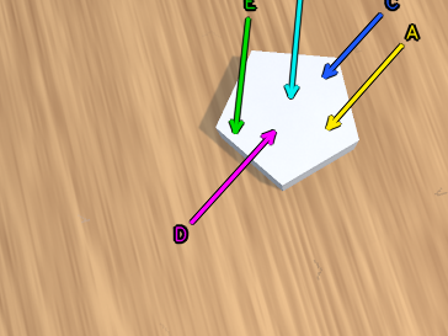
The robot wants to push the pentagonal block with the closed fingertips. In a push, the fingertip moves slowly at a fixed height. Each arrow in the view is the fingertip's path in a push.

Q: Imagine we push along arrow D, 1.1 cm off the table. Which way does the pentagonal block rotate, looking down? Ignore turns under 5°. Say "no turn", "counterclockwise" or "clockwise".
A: no turn
